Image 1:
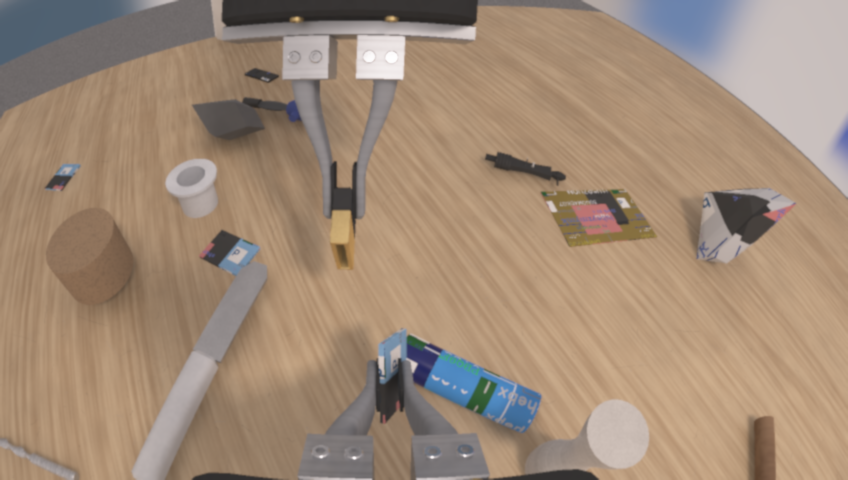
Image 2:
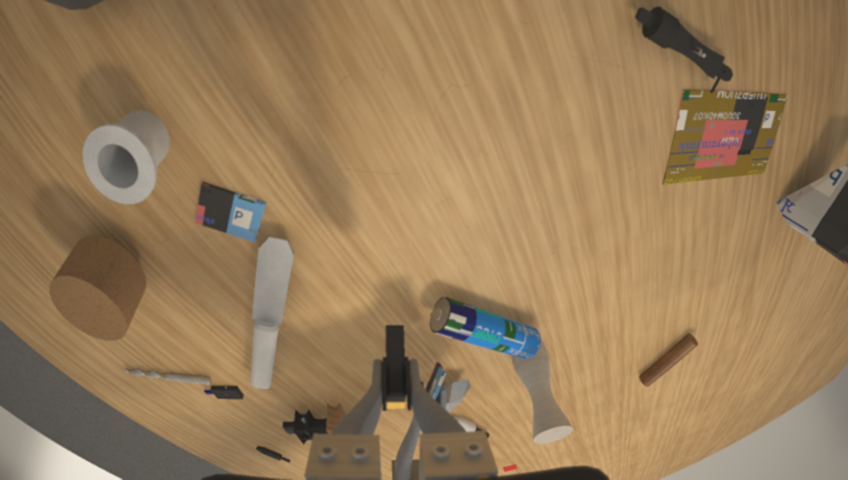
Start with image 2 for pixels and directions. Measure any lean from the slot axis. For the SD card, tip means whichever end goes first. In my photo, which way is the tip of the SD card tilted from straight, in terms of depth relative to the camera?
Toward the camera
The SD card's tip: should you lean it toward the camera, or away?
away
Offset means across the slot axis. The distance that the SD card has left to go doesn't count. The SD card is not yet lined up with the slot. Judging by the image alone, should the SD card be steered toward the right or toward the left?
Toward the left
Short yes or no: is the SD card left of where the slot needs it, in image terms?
No
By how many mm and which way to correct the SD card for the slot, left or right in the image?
20 mm left
